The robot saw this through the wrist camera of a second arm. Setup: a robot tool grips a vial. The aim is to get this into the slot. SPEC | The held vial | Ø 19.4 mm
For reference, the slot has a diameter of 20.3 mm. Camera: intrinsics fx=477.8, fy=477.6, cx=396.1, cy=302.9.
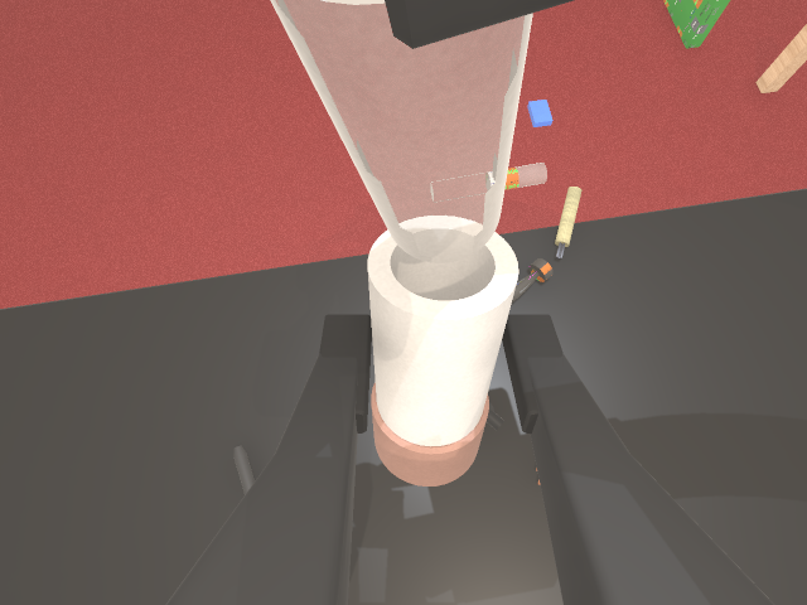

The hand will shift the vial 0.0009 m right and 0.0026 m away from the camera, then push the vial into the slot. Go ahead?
No. Swing the vial's back end 5° right and 32° away from the camera, pivoting on its tip. Then make that move, and push it straight in.
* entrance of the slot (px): (442, 262)
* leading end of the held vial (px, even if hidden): (442, 209)
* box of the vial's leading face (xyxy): [391, 161, 494, 259]
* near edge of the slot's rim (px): (439, 300)
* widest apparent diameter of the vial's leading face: 105 px
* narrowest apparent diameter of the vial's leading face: 97 px
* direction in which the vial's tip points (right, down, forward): [0.15, 0.18, 0.97]
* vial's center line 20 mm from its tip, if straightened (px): (451, 90)
